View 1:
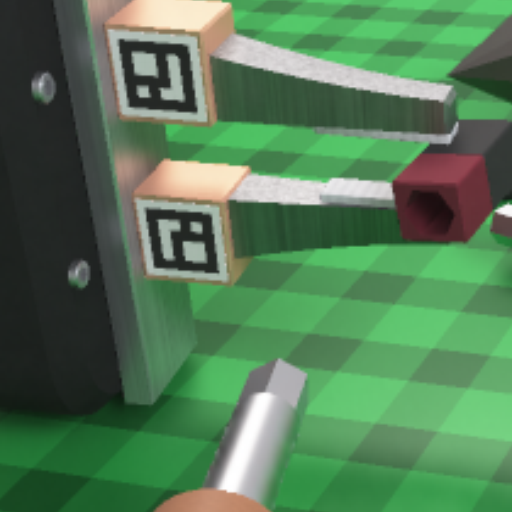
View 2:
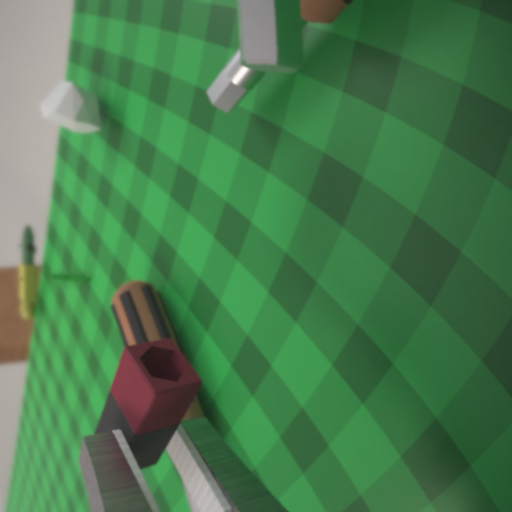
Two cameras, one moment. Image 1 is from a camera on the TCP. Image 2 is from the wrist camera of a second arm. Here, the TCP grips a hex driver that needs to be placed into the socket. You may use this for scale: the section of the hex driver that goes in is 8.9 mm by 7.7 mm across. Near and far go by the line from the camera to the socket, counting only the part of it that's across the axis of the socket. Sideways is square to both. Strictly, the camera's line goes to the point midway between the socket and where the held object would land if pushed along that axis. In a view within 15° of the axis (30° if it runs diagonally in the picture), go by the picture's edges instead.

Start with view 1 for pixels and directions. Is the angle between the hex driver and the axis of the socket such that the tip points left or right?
Left

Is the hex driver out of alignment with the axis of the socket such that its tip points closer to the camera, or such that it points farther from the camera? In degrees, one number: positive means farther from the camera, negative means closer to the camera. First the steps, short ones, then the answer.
Tip at (280, 384)
20 mm back along its center line: (250, 463)
If it were straight, that would be at (207, 466)
The difference has a component of 25.2 px closer to the camera
At about 5.46 px/mm, that's 25.2 / 5.46 = 4.6 mm
Its tail end leans asin(4.6 / 20) = 13° that way, so its tip points farther from the camera
Final answer: 13

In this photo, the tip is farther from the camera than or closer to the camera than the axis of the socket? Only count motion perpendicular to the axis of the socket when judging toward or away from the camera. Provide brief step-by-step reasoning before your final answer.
View 1: tip at (280, 384), socket at (429, 213)
View 2: tip at (271, 68), socket at (163, 363)
Let g be the gap along the axis, d the offset away from view 1's camera, and s the offset to the right in view 1
s ≈ 0.4 mm
In view 1 it looks 31.3 mm out along the axis: 0.58 g + 0.81 d = 31.3
In view 2 it looks 39.4 mm out along the axis: 0.76 g + 0.01 d + 0.65 s = 39.4
Solving: g = 51.5 mm, d = 1.8 mm
Final answer: Farther

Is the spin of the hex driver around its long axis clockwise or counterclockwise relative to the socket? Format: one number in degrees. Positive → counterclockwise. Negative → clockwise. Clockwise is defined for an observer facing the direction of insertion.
20
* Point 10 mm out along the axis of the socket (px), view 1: (404, 240)
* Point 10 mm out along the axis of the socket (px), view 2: (181, 320)
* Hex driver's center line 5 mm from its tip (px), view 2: (269, 31)
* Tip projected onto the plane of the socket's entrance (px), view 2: (172, 364)
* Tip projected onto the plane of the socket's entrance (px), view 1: (426, 220)
